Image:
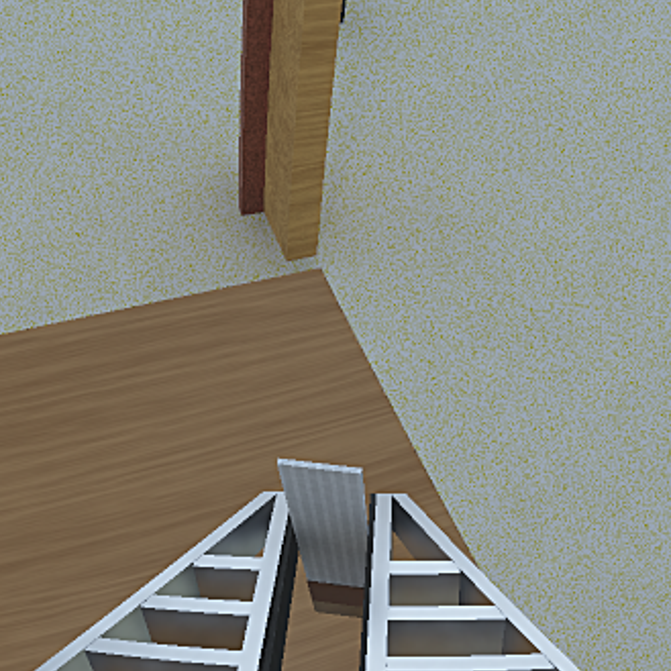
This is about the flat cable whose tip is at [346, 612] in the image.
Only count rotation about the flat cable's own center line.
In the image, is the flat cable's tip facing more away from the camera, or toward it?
Away

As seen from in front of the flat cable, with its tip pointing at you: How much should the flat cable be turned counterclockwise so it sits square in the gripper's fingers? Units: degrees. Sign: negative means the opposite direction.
-7

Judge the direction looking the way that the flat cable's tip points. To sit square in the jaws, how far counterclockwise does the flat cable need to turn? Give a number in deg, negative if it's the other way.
7
